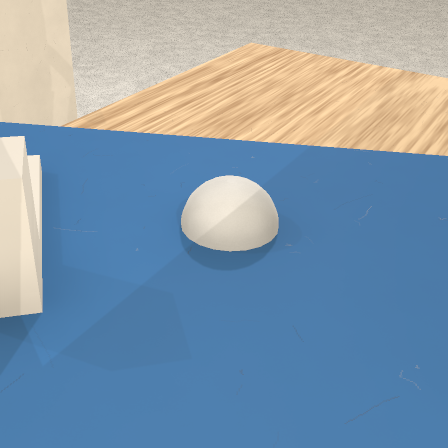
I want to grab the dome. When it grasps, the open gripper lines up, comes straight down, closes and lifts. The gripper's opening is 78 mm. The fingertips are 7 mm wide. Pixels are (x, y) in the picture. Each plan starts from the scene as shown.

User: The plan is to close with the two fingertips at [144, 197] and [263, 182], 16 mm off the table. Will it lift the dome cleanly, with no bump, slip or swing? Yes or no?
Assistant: No

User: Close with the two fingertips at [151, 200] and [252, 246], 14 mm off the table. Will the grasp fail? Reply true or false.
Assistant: true
